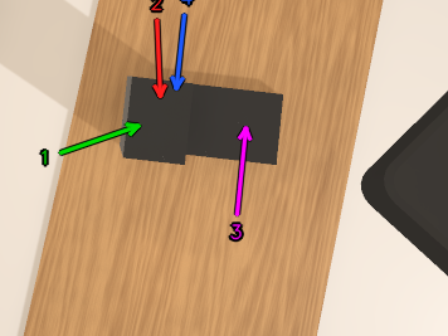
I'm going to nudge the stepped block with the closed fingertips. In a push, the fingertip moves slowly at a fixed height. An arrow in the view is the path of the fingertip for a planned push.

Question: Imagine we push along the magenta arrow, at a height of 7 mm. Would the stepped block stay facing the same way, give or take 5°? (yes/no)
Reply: no

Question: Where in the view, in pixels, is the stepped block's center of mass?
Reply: [172, 118]

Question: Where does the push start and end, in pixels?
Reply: From [237, 214] to [245, 128]
